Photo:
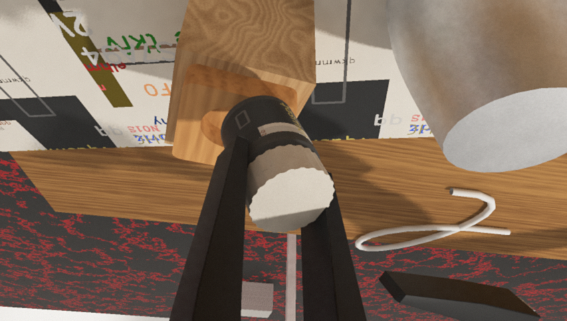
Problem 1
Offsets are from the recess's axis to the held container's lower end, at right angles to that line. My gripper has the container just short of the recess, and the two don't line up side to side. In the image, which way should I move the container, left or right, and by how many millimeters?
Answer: Left, 9 mm
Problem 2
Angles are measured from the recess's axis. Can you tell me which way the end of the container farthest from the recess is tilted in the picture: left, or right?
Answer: Right
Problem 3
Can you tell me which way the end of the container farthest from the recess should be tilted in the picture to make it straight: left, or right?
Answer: Left
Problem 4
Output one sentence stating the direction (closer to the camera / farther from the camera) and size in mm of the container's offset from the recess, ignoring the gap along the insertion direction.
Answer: The container is 15 mm closer to the camera.
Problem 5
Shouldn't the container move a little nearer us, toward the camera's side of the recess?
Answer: No
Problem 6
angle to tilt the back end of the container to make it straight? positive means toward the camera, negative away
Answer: -19°
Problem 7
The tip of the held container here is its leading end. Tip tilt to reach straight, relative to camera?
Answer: 19° toward the camera.
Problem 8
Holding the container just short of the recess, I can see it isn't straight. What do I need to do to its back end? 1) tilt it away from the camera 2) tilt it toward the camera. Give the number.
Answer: 1
